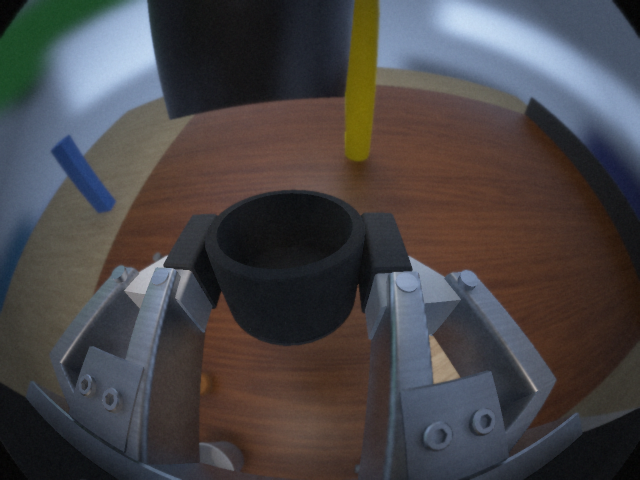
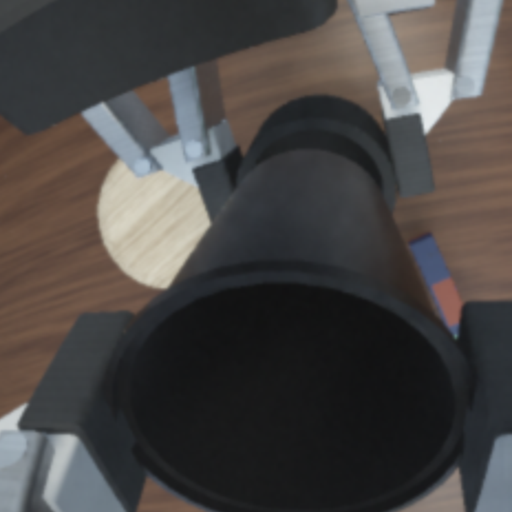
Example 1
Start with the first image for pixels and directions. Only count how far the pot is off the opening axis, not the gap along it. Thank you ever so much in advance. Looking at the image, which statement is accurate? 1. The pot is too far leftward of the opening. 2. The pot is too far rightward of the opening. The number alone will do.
1
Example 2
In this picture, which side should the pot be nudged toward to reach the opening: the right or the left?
It should be nudged toward the right.
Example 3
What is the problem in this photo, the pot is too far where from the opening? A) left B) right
A
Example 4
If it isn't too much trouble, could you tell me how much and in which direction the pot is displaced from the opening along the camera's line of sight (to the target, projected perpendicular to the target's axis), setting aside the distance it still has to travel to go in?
5.5 mm toward the camera
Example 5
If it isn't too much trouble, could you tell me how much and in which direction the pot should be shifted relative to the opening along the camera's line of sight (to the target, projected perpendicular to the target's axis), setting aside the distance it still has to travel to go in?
5.5 mm away from the camera
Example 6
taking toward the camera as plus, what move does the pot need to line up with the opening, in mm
-5.5 mm
